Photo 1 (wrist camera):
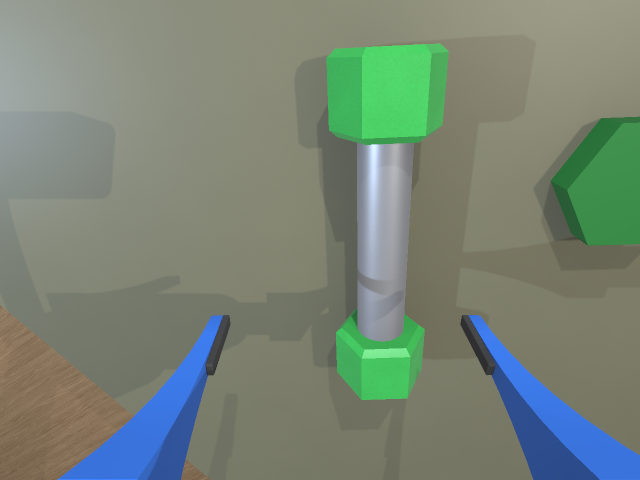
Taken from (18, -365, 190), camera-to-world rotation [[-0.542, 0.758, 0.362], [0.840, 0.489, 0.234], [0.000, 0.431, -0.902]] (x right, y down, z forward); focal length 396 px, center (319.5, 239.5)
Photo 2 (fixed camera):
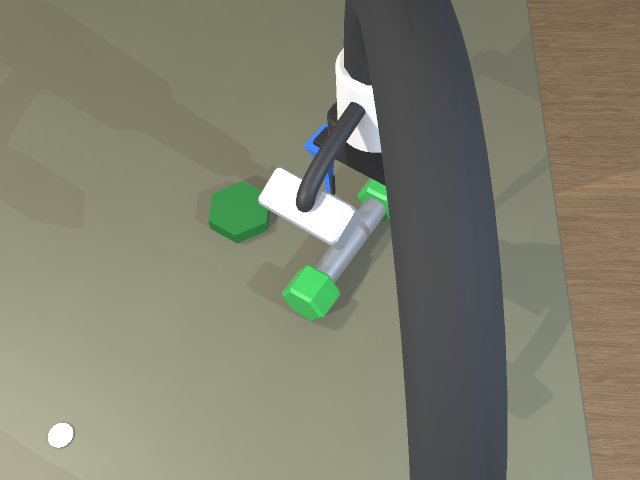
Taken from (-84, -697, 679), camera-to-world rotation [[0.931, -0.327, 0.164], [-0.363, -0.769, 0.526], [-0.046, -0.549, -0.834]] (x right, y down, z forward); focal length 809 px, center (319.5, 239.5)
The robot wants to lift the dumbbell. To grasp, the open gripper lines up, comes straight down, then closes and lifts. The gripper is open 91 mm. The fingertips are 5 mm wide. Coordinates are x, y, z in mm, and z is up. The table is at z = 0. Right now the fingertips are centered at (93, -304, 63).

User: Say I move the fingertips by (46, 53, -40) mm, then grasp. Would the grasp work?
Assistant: No.

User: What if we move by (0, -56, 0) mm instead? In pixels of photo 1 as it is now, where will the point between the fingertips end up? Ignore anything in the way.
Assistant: (217, 251)

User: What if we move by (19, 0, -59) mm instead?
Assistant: (319, 277)

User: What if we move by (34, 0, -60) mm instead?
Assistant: (305, 295)

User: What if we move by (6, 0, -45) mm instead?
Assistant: (332, 273)
